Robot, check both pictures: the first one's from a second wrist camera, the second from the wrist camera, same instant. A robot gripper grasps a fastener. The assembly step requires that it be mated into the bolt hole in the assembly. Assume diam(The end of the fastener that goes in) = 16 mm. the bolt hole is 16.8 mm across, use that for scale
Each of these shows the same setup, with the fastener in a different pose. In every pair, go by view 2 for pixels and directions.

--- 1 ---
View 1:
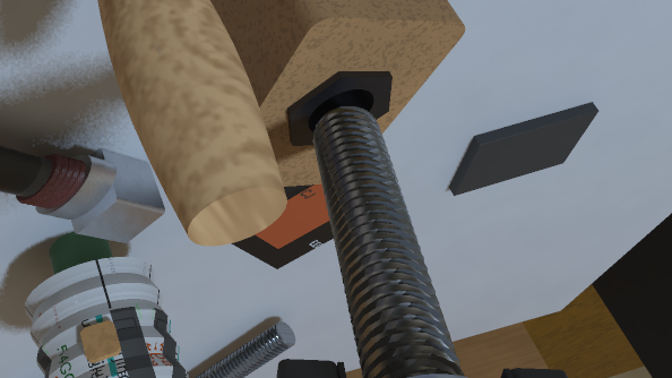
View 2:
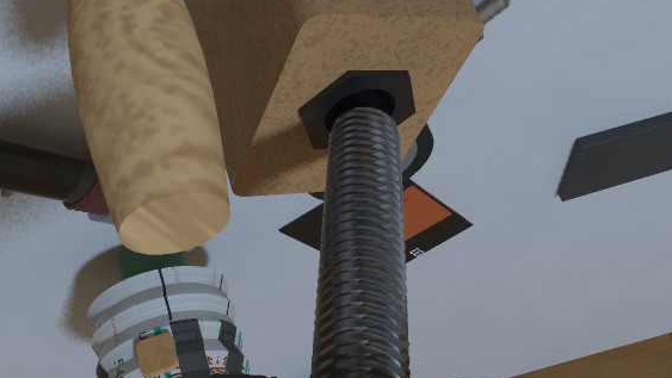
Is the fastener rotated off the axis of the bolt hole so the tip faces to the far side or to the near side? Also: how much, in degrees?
far side, 28°

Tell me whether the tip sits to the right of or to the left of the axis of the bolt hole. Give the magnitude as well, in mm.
left, 0.8 mm

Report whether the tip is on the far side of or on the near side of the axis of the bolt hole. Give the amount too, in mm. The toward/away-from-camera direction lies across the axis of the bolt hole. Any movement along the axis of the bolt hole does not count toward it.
far side, 2.3 mm

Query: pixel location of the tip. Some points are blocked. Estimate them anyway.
(364, 135)

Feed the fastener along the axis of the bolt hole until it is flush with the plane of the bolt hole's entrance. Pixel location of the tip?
(359, 120)

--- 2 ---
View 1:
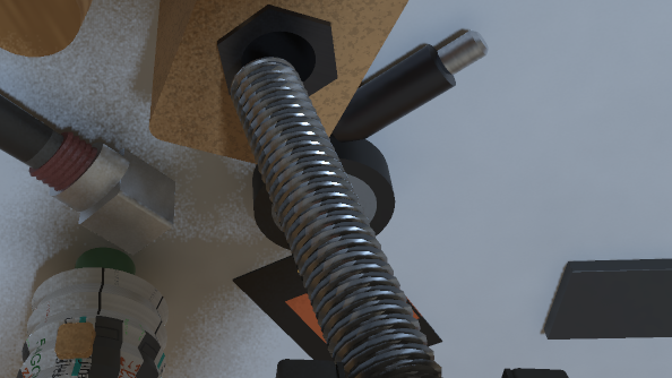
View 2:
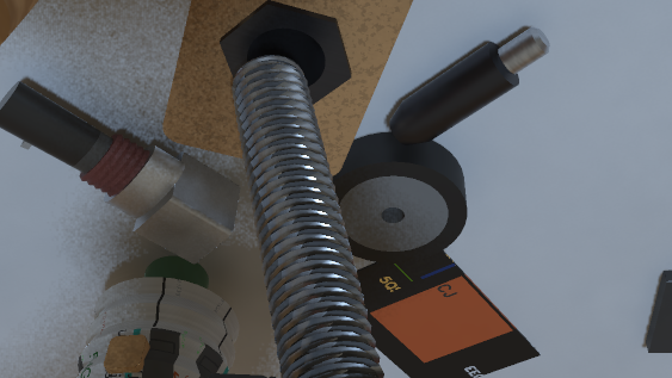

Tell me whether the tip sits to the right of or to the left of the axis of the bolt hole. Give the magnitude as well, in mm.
left, 3.1 mm

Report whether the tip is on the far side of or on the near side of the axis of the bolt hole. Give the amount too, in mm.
far side, 3.0 mm

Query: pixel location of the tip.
(268, 82)

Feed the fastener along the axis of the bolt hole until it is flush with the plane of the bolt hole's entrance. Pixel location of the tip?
(270, 69)
